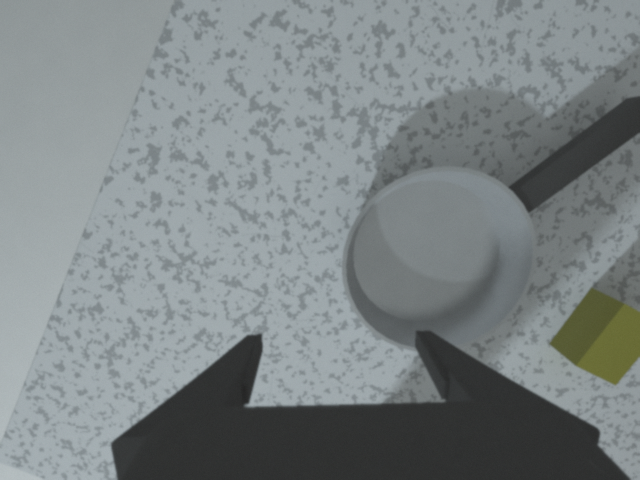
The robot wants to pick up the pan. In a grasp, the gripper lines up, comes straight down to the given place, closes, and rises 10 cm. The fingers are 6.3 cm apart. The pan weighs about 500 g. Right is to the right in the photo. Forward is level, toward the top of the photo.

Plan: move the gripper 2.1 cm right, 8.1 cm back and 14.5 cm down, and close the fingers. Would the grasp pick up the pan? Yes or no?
No

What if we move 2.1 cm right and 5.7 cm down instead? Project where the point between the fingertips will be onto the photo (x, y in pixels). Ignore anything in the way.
(368, 287)

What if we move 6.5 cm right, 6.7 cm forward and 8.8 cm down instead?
(436, 165)

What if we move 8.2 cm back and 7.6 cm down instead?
(329, 387)
